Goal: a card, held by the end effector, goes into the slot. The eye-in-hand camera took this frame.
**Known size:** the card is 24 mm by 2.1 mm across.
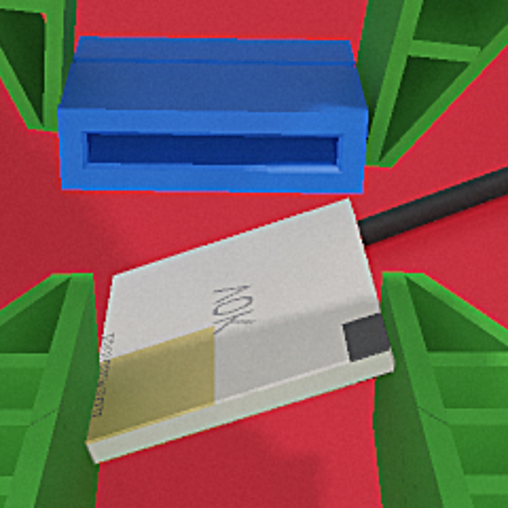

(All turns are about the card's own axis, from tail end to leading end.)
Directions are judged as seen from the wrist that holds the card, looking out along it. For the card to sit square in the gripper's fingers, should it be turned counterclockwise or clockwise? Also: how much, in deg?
clockwise, 19°

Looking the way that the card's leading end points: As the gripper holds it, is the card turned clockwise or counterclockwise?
counterclockwise

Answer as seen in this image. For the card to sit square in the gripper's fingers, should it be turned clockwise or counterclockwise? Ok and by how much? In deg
clockwise, 19°

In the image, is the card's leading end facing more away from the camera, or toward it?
away

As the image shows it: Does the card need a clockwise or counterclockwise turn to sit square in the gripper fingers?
clockwise
